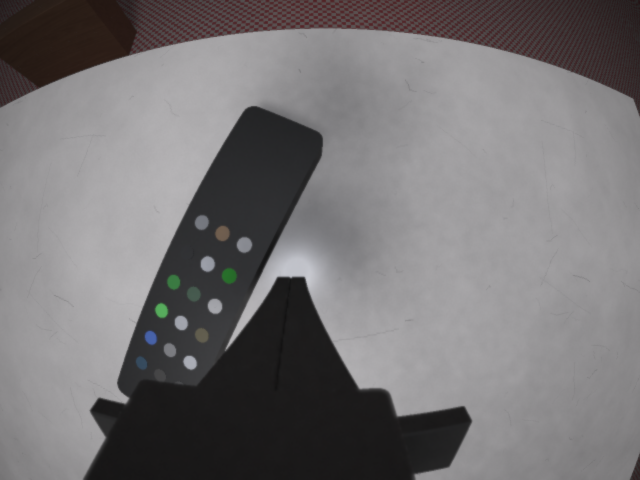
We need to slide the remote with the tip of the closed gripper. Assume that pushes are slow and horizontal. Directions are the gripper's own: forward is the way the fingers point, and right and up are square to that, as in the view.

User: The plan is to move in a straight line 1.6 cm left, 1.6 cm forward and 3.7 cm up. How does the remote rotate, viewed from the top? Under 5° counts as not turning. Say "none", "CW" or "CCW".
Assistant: CCW

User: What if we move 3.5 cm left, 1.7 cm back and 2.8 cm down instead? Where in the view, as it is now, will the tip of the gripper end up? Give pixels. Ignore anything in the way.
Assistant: (221, 349)
